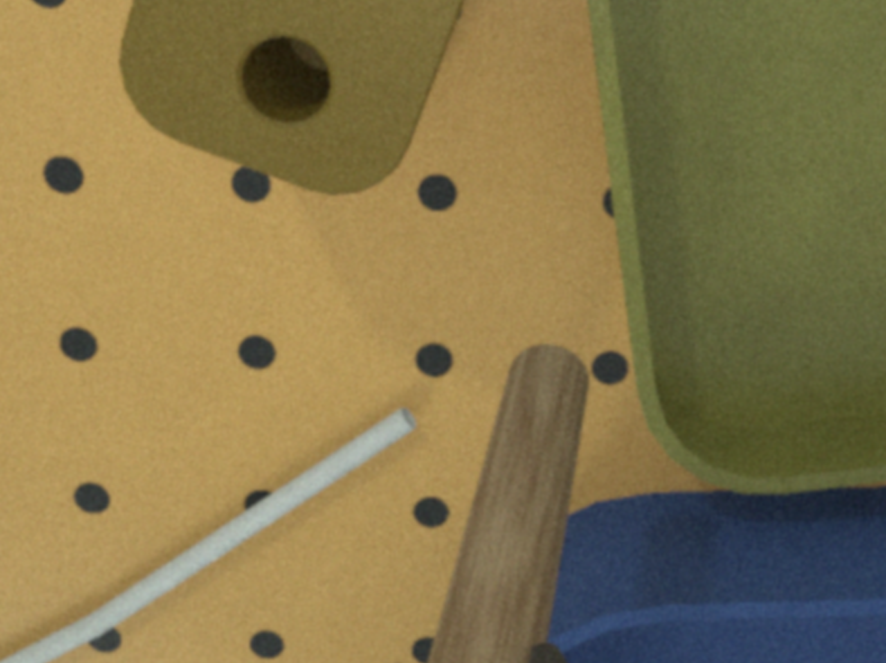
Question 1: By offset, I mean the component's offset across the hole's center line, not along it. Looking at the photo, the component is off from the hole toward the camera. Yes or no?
No
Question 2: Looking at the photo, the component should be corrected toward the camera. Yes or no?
Yes
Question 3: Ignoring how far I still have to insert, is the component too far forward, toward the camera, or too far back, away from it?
It's too far back.
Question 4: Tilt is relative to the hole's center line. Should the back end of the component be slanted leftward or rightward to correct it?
It should be slanted rightward.
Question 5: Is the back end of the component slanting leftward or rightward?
It slants leftward.
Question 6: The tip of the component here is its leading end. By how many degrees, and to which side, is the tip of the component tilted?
5° to the right
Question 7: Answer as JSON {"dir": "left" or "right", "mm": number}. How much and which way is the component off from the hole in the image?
{"dir": "right", "mm": 36.8}
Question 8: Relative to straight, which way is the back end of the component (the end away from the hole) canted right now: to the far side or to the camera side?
Far side
